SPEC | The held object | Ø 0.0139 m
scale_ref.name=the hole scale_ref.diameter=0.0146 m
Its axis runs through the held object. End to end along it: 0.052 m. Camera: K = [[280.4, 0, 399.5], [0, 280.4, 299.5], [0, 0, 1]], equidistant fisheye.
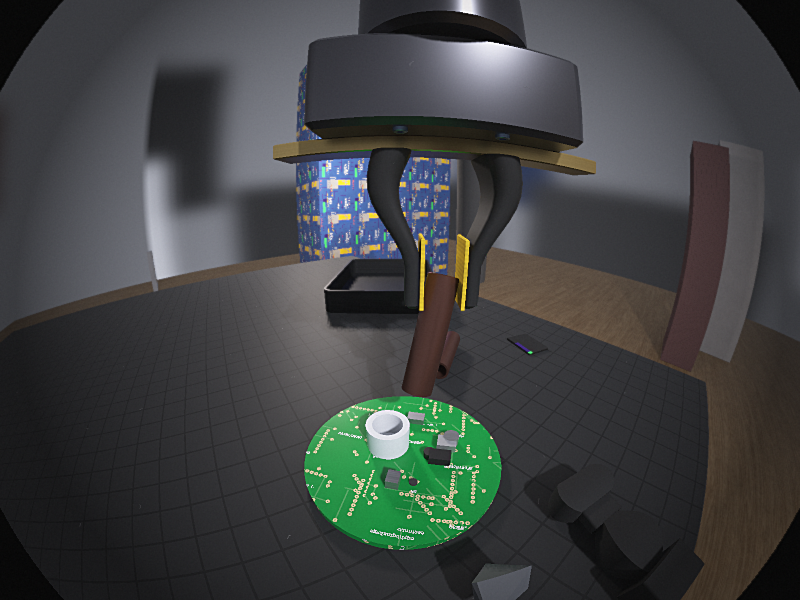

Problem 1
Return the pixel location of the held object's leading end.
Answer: (416, 390)

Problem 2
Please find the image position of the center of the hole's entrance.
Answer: (387, 424)

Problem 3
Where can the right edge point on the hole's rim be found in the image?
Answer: (403, 424)

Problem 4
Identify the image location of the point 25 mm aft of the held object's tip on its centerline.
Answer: (429, 337)

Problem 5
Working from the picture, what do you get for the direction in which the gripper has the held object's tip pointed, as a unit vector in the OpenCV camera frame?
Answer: [-0.21, 0.97, 0.07]

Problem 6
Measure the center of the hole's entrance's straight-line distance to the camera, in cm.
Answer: 13.6 cm

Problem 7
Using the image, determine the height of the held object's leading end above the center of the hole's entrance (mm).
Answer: 17.6

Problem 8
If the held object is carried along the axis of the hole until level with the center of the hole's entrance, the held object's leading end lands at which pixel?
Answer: (415, 418)

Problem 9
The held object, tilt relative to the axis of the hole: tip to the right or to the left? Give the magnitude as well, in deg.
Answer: 12° left

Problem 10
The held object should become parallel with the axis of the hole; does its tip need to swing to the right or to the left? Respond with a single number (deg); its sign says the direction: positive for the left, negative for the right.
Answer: -12

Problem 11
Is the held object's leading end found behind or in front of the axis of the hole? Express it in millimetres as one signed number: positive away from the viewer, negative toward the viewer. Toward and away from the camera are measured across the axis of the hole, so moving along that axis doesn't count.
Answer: +4.3

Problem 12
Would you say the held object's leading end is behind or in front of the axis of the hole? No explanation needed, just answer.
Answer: behind

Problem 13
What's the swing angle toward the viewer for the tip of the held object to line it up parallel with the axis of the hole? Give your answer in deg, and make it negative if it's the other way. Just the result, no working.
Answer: -16

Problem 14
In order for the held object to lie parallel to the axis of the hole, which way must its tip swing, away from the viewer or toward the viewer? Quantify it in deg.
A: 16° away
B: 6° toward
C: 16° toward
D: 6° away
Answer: A

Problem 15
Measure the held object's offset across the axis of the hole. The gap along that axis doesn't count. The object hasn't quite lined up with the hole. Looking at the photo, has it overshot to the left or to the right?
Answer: It has overshot to the right.

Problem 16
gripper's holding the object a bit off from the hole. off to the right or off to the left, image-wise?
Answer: to the right
